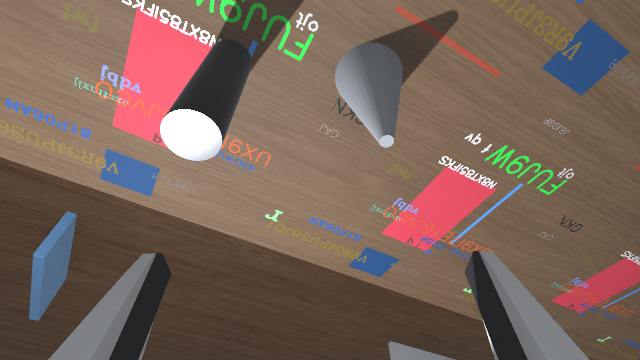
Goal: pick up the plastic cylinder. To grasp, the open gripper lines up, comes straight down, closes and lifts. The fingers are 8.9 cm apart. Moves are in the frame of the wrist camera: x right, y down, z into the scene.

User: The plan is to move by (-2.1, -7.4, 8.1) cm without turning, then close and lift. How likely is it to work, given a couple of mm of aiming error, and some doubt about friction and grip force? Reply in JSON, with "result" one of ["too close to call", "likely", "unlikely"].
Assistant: {"result": "unlikely"}
